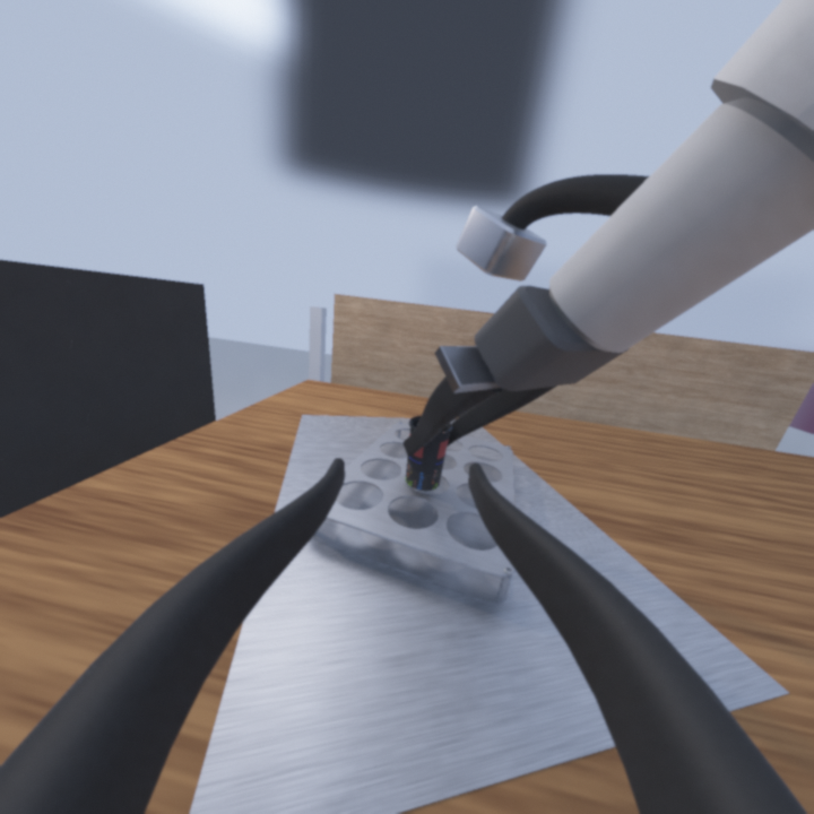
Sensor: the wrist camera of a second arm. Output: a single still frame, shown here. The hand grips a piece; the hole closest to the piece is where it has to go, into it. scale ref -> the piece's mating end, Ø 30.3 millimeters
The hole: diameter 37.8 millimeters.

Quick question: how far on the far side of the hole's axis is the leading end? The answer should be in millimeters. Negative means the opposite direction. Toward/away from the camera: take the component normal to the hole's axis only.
-2.7
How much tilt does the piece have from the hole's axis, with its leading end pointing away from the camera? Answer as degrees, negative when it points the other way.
2
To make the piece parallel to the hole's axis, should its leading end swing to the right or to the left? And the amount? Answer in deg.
0°
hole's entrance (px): (427, 481)
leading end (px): (422, 480)
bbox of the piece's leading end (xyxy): [405, 470, 439, 490]
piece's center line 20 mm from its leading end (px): (425, 460)
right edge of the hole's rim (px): (449, 485)
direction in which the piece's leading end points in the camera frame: [-0.10, 0.93, 0.34]
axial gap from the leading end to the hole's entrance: 2.0 mm
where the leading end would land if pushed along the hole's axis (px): (422, 482)
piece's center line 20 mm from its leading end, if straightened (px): (425, 459)
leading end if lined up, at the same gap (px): (428, 479)
